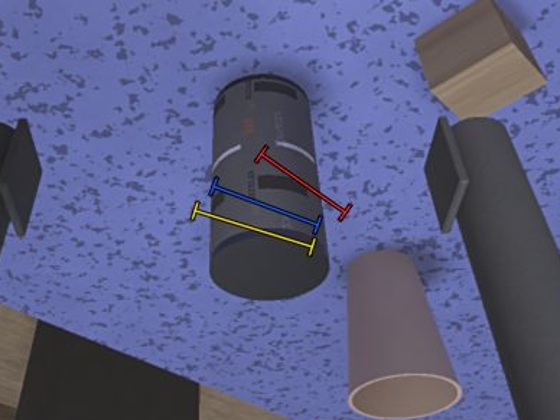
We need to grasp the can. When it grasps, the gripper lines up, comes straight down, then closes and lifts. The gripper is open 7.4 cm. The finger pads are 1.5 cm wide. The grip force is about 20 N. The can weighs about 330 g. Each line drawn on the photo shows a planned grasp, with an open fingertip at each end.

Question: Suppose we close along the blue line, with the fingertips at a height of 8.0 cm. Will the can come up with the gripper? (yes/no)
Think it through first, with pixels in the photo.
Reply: Open fingertips: (213, 186) and (317, 224)
Way in: clear.
The fingers overlap it by 4.2 cm from their tips.
Width at the pads: 6.5 cm
Once gripped, the pads press on it head-on.
Weight: about 330 g
Center of mass: (264, 180), 0.1 cm horizontally from the middle of where it's gripped
The pads can hold that.
Answer: yes
